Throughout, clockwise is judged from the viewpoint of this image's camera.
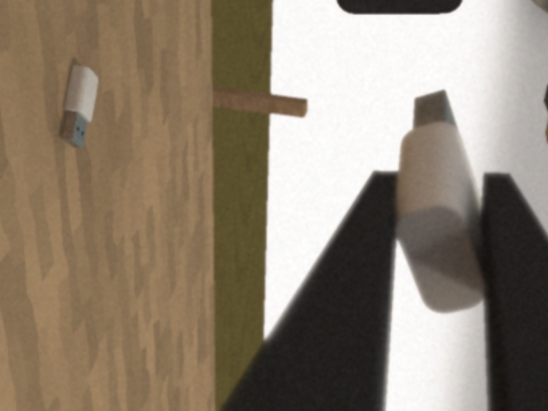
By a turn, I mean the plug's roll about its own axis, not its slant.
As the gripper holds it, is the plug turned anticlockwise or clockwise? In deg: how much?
anticlockwise, 19°
